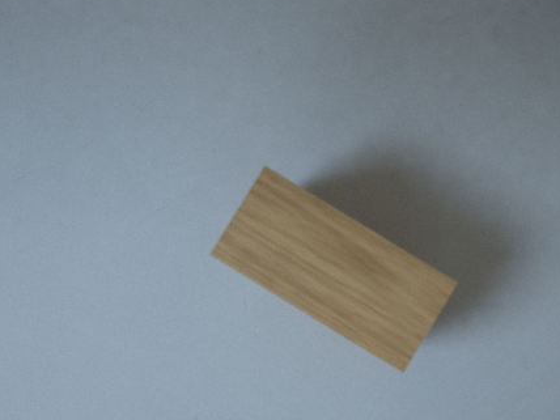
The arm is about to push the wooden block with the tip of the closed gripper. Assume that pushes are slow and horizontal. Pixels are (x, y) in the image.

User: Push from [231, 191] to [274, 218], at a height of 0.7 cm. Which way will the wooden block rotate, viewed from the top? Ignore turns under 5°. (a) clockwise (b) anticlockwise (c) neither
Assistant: c
